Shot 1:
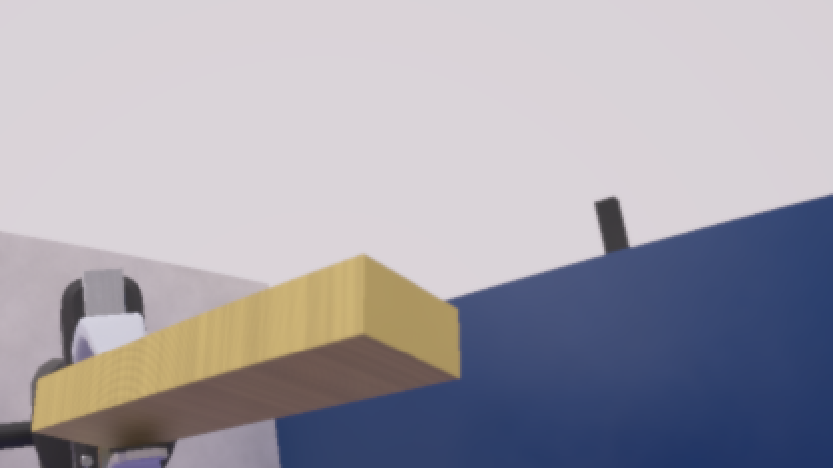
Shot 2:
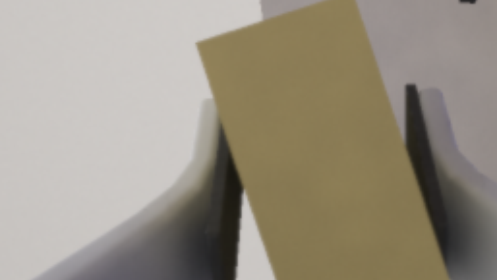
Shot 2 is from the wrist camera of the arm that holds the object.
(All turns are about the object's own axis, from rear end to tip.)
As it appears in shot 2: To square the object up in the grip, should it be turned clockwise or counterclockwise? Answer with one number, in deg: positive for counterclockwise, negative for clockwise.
-16
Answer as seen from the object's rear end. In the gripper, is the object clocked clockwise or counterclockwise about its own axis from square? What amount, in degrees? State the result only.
16° counterclockwise
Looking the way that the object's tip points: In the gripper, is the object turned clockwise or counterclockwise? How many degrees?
16° counterclockwise
